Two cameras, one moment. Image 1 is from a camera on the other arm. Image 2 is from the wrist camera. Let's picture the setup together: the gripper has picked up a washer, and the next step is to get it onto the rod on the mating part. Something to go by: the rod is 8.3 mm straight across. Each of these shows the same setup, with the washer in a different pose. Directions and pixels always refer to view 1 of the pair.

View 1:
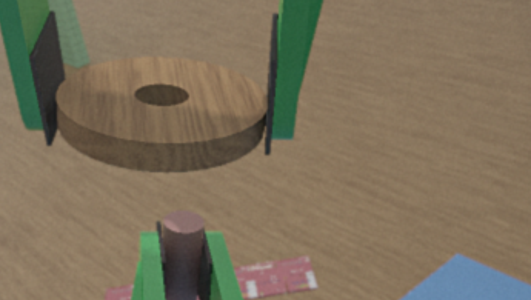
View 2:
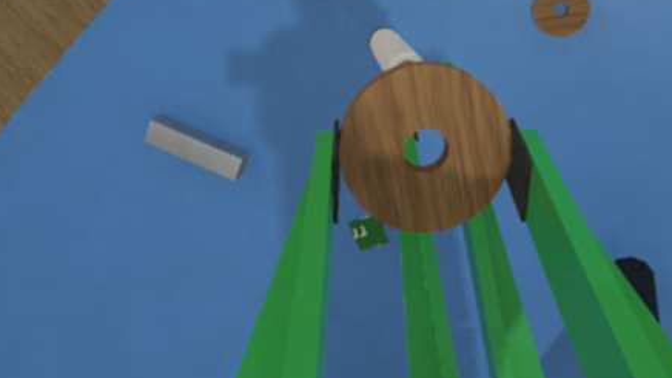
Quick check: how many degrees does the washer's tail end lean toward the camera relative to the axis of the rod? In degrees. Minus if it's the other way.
0

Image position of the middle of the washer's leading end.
x=160, y=122

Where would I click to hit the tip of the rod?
x=183, y=221

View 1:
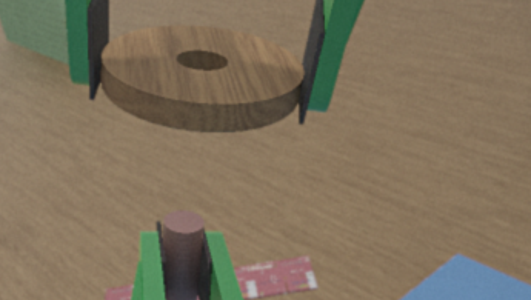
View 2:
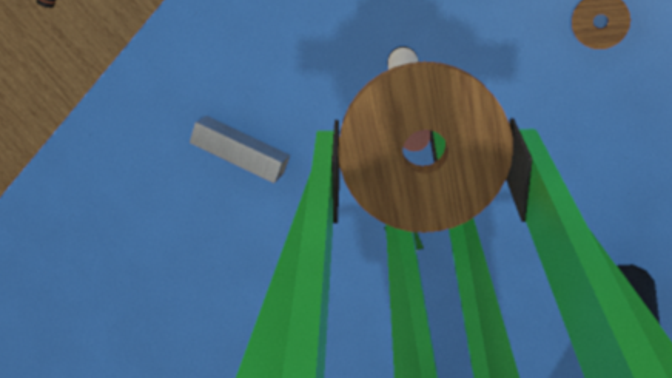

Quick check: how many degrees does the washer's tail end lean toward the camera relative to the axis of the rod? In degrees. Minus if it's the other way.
1

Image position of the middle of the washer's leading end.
x=199, y=87

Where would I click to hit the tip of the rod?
x=183, y=221
